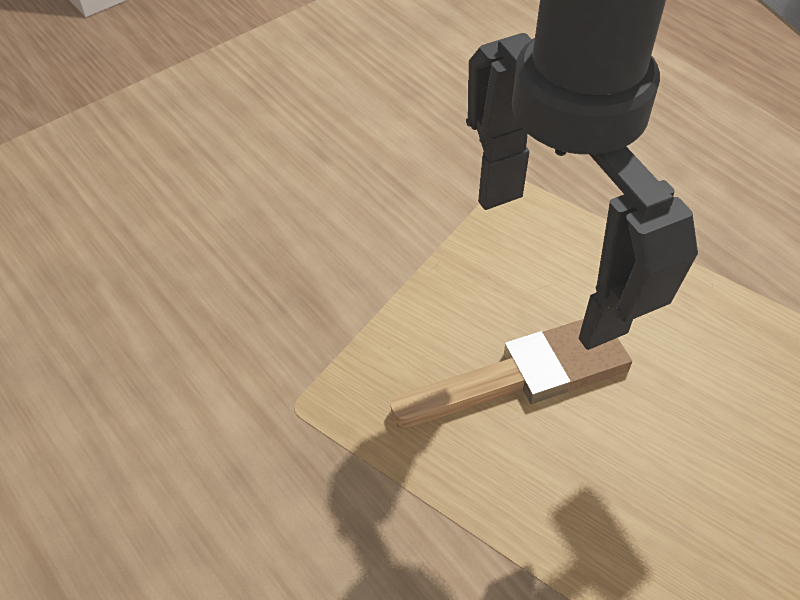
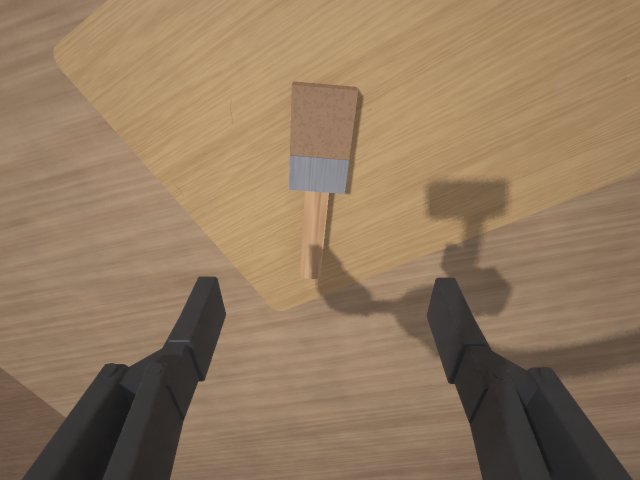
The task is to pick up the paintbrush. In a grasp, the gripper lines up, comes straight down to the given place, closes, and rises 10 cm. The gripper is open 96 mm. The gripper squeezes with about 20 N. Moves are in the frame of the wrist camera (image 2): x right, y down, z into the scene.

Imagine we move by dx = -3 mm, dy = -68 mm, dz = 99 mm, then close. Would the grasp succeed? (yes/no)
yes

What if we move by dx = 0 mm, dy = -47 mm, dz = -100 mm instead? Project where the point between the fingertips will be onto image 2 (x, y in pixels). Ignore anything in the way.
(336, 111)

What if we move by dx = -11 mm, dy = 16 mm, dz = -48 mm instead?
(292, 371)

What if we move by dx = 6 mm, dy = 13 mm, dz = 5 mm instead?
(338, 322)

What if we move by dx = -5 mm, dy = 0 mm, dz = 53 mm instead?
(316, 282)
